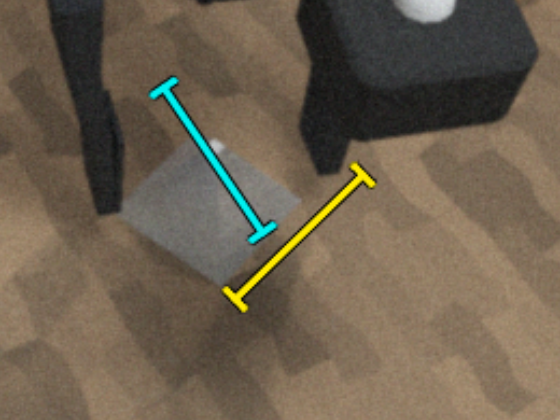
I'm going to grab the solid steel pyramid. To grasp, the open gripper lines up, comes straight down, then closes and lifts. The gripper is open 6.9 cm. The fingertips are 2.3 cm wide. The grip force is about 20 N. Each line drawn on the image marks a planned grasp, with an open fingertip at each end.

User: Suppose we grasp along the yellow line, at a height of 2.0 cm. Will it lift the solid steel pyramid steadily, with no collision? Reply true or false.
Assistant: false
